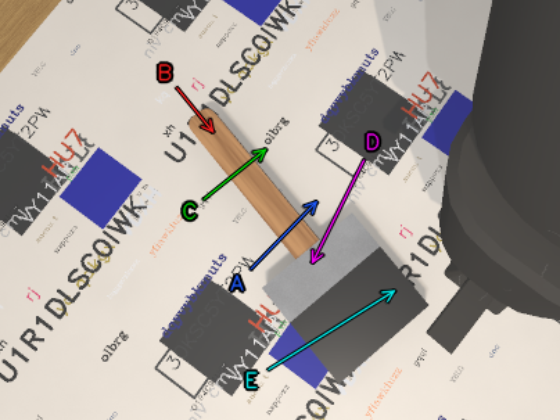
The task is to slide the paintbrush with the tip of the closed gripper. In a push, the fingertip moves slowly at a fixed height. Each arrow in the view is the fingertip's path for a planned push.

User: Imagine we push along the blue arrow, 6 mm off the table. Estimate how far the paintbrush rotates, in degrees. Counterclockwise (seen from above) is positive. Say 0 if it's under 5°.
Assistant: -28
